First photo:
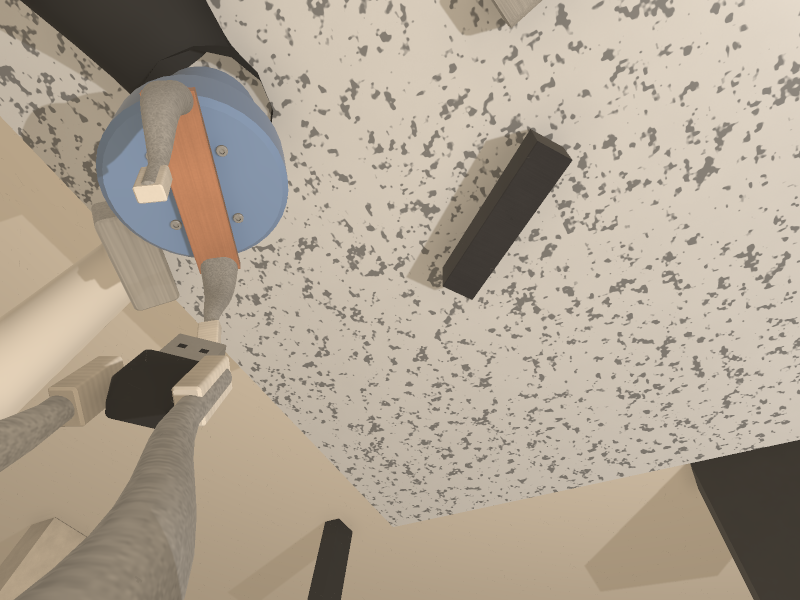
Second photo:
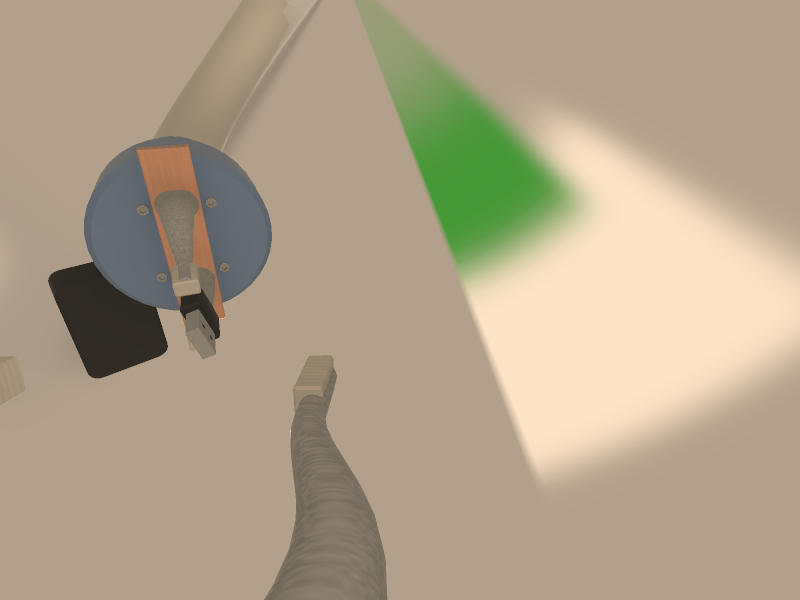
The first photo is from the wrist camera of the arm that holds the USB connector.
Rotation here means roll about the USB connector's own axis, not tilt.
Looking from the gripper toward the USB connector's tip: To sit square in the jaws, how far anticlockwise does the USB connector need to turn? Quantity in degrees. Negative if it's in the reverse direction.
15
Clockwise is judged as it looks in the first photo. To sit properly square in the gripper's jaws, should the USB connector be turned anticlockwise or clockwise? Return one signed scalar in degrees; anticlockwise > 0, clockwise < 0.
15
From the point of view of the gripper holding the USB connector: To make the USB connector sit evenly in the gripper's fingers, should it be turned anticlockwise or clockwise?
anticlockwise
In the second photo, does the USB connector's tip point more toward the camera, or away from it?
toward
